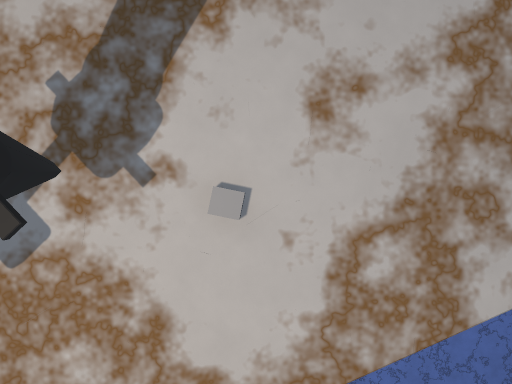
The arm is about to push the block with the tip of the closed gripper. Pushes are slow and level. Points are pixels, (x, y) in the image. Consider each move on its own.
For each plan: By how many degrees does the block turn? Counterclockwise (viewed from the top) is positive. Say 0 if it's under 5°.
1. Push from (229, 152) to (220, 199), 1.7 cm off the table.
26
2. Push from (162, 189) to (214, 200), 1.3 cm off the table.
0
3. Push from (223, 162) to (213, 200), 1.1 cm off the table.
46
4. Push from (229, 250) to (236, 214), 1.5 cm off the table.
23
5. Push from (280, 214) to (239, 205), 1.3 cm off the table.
0
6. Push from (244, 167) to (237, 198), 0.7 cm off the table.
-34
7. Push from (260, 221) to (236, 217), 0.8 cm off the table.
-24
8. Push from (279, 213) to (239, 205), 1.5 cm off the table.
0
